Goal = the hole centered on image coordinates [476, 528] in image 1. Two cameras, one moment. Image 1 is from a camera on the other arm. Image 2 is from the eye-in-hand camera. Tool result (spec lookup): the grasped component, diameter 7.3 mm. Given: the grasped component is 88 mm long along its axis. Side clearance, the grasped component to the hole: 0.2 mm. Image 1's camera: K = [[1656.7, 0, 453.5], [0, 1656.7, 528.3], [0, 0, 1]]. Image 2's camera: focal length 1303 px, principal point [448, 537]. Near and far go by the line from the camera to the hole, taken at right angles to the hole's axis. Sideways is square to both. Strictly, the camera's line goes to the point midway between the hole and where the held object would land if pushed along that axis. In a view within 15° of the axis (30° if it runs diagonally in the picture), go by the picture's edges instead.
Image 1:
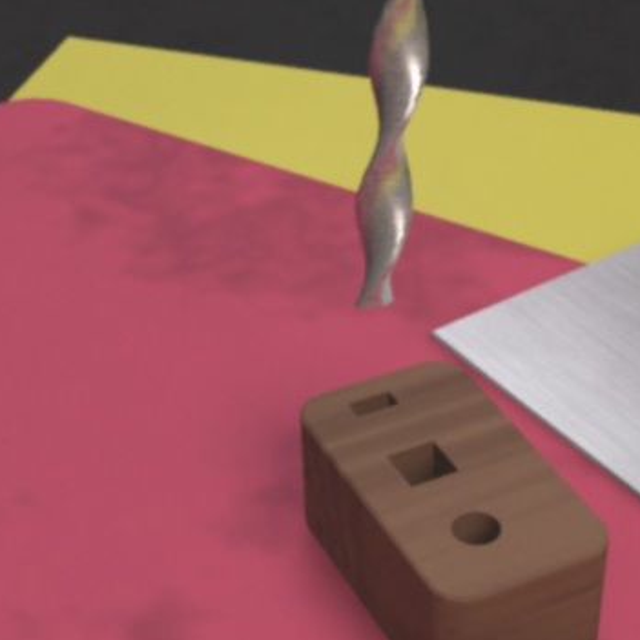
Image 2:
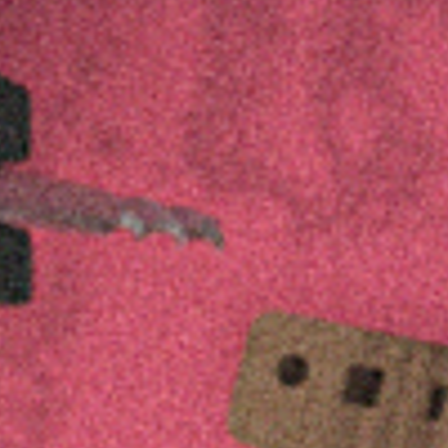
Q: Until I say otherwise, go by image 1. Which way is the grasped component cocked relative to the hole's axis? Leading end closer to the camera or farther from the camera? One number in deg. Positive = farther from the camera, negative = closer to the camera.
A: -16
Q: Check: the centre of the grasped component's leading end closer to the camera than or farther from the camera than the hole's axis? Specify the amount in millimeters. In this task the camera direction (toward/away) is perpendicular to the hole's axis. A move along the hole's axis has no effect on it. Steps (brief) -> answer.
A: Image 1: leading end at [374, 301], hole at [476, 528]
Image 2: leading end at [215, 233], hole at [292, 370]
Let g be the gap along the axis, d the offset away from image 1's camera, and s the offset to the right in image 1
s ≈ -14.7 mm
In image 1 it looks 28.6 mm out along the axis: 0.74 g + 0.67 d + 0.03 s = 28.6
In image 2 it looks 23.4 mm out along the axis: 0.47 g - 0.85 d + 0.25 s = 23.4
Solving: g = 45.4 mm, d = -6.8 mm
=> 6.8 mm closer
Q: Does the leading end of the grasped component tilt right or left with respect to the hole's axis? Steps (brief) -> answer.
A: Leading end at [374, 301]
30 mm back along its center line: [397, 66]
If it were straight, that would be at [371, 87]
The difference has a component of 23.9 px right
At about 8.42 px/mm, that's 23.9 / 8.42 = 2.8 mm
Its tail end leans asin(2.8 / 30) = 5° that way, so its leading end points left
=> left
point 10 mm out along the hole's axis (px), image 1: [478, 477]
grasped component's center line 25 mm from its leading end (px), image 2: [162, 224]
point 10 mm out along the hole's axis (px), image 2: [272, 360]
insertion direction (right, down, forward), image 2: [0.31, 0.09, 0.95]
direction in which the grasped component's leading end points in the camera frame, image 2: [0.18, -0.16, 0.97]
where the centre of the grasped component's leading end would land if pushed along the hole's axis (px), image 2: [315, 298]
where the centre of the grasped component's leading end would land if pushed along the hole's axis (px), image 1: [376, 558]
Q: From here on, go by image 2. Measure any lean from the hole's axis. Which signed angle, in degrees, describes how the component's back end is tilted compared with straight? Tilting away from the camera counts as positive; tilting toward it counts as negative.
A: -14°
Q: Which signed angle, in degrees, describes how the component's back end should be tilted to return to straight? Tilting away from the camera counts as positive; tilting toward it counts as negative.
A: +14°
